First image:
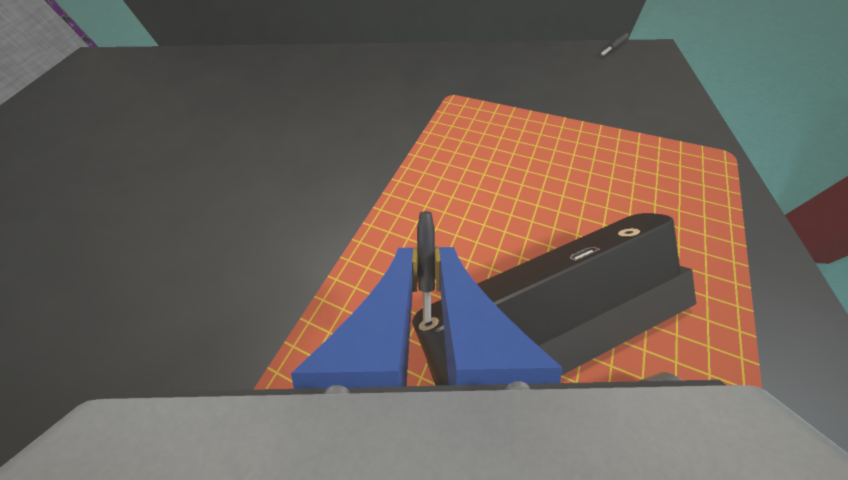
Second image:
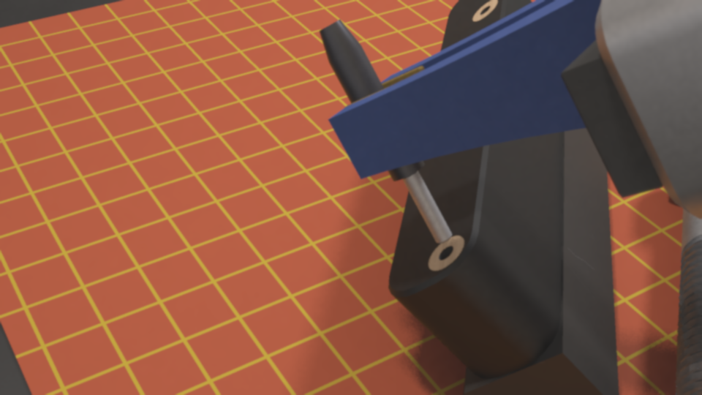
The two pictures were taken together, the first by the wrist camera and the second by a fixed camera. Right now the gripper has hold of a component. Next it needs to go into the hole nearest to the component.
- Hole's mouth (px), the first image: (428, 323)
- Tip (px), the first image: (427, 320)
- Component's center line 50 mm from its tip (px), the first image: (425, 223)
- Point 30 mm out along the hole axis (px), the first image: (408, 271)
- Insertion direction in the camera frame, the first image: [0.32, 0.91, 0.24]
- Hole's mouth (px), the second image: (446, 253)
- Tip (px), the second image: (445, 240)
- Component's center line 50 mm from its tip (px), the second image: (340, 45)
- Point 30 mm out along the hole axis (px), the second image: (360, 166)
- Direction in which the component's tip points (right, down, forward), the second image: [0.48, 0.86, 0.19]
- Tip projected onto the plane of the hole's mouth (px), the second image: (454, 249)
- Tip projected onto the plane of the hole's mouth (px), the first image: (429, 326)

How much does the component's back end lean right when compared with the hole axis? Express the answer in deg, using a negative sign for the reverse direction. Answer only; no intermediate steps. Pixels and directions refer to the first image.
+17

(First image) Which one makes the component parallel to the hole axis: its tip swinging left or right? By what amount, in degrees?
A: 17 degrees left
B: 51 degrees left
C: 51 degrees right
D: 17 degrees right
D

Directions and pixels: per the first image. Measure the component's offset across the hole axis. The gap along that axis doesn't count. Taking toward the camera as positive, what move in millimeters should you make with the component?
-2.4 mm

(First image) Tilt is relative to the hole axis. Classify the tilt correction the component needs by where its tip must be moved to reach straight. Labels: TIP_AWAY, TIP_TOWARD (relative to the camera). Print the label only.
TIP_TOWARD

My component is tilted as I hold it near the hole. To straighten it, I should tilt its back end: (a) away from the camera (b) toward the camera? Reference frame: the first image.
a
